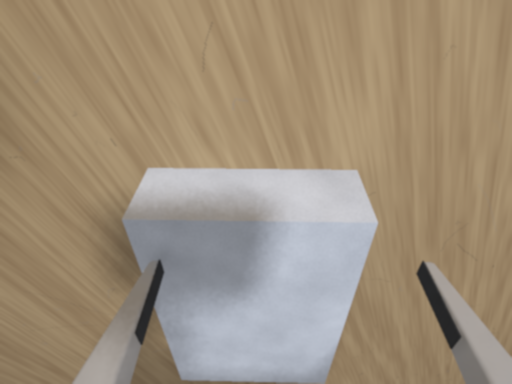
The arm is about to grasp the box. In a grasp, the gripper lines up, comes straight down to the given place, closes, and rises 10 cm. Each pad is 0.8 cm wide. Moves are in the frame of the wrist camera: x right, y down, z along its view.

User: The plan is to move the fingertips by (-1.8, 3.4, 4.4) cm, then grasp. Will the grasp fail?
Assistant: No.

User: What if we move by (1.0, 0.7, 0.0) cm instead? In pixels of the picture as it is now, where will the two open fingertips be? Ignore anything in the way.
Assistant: (187, 282) and (444, 284)
